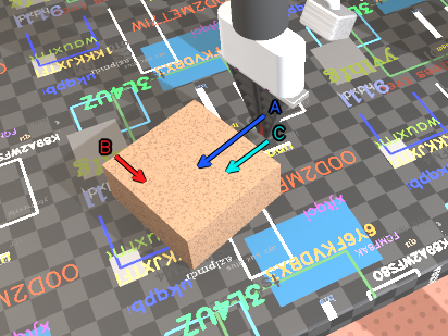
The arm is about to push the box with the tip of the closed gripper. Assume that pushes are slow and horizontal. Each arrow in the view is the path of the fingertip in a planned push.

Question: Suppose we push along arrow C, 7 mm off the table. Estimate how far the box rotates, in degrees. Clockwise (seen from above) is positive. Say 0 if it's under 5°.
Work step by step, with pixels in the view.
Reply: The push goes from (267, 141) to (228, 170).
In the view, it goes mostly left.
The center of mass is at (194, 180). Projected to the push's height, it's at (196, 190).
The push's line passes through the center of mass.
Pushing left, through the center of mass, slides it with almost no turn.
Answer: 0
